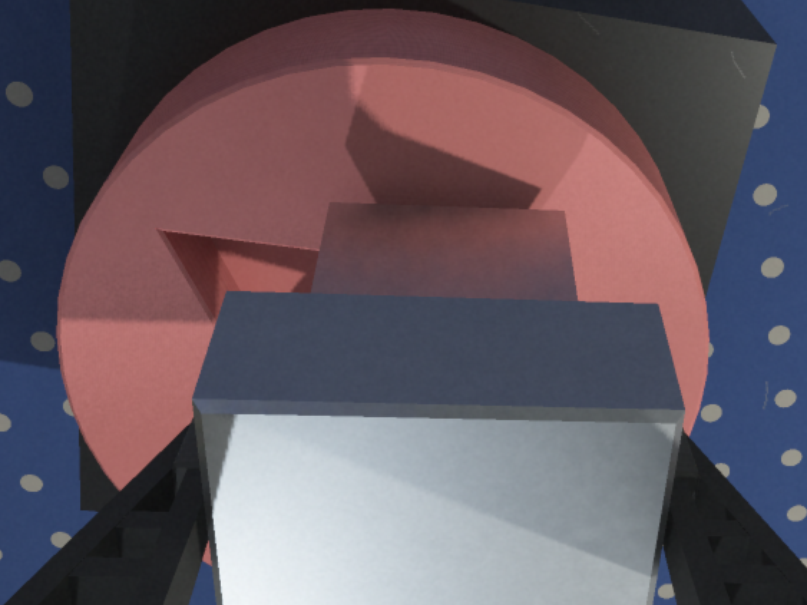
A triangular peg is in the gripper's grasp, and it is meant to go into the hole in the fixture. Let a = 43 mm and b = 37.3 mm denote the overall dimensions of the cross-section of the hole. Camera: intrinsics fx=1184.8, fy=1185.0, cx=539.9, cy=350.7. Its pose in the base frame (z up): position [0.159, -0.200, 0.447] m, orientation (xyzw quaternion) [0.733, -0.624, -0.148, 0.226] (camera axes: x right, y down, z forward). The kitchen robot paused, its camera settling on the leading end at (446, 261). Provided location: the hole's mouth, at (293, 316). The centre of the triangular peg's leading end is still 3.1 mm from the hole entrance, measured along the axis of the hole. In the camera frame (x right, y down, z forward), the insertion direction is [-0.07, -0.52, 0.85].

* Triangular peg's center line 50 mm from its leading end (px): (441, 458)
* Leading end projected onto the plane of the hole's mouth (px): (446, 252)

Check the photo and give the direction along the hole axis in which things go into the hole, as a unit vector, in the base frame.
[0.00, 0.00, -1.00]

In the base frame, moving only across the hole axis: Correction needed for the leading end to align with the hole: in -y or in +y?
+y

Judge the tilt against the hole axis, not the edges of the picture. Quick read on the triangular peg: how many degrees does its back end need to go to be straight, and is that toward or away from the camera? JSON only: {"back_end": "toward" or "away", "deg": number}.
{"back_end": "toward", "deg": 3}

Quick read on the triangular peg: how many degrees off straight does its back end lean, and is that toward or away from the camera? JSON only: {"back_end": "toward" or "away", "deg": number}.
{"back_end": "away", "deg": 3}

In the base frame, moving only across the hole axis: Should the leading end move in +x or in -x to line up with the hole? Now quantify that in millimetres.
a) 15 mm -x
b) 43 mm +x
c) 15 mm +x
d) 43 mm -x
a

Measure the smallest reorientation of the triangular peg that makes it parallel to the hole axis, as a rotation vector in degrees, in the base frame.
[0, 3, 0]

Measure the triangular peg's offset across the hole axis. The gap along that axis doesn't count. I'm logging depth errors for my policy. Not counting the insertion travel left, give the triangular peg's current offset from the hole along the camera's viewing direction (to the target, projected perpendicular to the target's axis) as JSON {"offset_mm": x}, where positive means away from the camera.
{"offset_mm": -15}

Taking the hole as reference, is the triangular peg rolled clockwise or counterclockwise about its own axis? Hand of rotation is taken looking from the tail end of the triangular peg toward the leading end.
Counterclockwise

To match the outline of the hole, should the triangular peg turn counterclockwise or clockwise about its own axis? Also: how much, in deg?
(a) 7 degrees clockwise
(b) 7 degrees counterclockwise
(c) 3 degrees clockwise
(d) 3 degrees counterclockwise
a

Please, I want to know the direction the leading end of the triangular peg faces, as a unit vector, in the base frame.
[0.05, 0.00, -1.00]

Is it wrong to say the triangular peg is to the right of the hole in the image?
No
